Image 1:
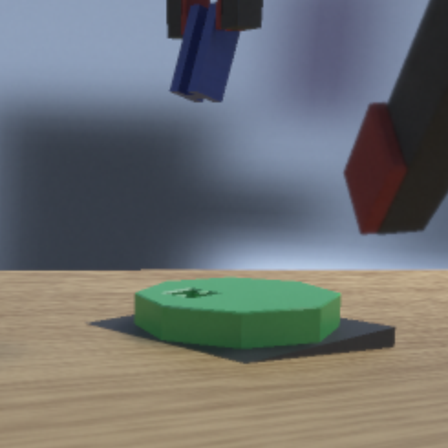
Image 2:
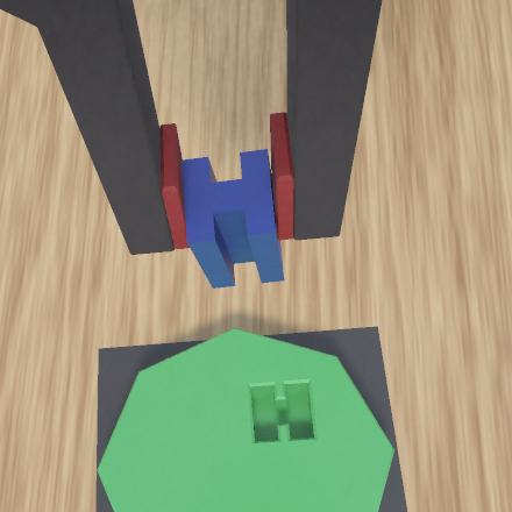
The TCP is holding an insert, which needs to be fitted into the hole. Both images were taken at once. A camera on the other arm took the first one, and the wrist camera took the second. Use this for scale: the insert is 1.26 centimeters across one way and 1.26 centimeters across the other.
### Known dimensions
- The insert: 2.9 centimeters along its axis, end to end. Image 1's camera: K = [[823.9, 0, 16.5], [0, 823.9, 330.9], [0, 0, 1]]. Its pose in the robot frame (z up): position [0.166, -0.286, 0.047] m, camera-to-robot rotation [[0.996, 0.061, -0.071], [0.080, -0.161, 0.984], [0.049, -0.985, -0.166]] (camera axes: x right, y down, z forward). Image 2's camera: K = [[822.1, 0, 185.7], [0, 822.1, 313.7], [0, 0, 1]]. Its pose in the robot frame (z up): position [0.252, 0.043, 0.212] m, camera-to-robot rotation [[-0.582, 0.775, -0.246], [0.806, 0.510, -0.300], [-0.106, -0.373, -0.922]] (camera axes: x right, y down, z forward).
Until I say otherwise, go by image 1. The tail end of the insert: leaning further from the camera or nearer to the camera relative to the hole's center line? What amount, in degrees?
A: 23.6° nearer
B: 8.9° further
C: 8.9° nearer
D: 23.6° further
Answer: B
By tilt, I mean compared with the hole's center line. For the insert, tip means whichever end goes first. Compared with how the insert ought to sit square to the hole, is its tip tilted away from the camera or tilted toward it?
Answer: Toward it
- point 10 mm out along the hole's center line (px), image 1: x=191, y=265
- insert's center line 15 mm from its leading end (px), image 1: x=207, y=51
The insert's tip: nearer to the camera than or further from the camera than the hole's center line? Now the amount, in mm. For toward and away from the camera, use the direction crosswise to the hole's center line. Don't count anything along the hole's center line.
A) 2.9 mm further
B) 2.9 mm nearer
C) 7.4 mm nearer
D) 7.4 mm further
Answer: C
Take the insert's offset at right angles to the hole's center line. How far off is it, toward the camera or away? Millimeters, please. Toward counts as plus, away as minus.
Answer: +7.4 mm
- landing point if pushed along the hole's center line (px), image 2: x=258, y=393
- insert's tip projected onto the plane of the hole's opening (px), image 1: x=192, y=296
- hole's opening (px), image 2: x=281, y=410
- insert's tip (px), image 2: x=245, y=250
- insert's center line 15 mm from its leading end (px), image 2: x=236, y=224
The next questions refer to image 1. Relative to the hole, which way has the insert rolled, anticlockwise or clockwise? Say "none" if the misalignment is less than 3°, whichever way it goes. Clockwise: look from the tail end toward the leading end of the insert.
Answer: none
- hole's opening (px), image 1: x=191, y=292
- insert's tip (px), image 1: x=195, y=97
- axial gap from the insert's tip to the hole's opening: 67.6 mm
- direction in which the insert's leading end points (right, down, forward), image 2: [0.16, 0.20, 0.97]
